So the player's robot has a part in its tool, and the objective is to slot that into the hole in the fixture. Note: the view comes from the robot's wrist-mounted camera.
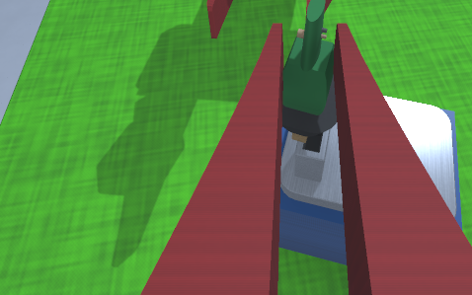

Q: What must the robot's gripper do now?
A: Swing the part's top 2° closer to the camera, pivoting on its tip. Twist it 3° counterclockwise, as seen from its top. Move the part 4 mm right. Then push it straight in.

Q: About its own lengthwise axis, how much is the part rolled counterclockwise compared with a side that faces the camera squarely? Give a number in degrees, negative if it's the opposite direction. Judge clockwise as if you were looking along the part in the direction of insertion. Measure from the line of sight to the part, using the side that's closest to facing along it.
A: -9

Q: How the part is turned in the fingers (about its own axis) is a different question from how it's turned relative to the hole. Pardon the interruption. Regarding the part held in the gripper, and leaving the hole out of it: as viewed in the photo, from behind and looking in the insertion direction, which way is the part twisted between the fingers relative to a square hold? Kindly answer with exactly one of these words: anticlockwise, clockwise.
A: clockwise

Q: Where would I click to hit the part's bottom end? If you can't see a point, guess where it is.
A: [302, 129]

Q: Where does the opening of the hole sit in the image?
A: [313, 137]

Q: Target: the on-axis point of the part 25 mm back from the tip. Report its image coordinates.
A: [307, 87]

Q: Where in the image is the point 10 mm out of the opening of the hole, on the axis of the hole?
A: [315, 123]

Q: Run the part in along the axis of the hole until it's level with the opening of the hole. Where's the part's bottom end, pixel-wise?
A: [301, 135]
